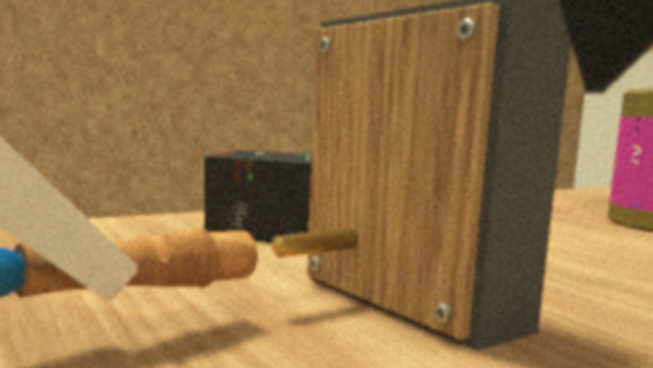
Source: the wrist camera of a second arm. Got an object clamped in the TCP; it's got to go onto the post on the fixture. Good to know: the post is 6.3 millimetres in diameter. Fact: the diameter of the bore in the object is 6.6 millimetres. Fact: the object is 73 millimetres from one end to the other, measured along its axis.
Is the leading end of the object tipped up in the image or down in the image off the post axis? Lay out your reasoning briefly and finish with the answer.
Leading end at x=243, y=254
50 mm back along its center line: x=70, y=267
If it were straight, that would be at x=60, y=278
The difference has a component of 9.8 px up in the image
At about 4.38 px/mm, that's 9.8 / 4.38 = 2.2 mm
Its back end leans asin(2.2 / 50) = 3° that way, so its leading end points down in the image
Final answer: Down

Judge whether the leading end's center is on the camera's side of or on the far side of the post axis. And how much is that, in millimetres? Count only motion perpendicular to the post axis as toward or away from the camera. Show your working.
Leading end at x=243, y=254, post at x=275, y=247
Gap along the axis ≈ 9.1 mm
Pushed straight on, it lands at x=270, y=251
Its miss has a component of 5.2 px away from the camera
Scale that way ≈ 1.93 px/mm
Offset = 5.2 / 1.93 = 2.7 mm
Final answer: Far side, 2.7 mm

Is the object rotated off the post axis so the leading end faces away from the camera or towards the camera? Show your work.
If it were straight, the object would be seen about 60° from end-on
It's seen about 51° from end-on
Its back end leans 60 - 51 = 9° towards the camera, so its leading end points away from the camera
Final answer: Away

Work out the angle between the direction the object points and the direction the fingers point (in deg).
39°

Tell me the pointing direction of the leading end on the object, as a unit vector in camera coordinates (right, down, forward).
[0.78, -0.01, 0.63]
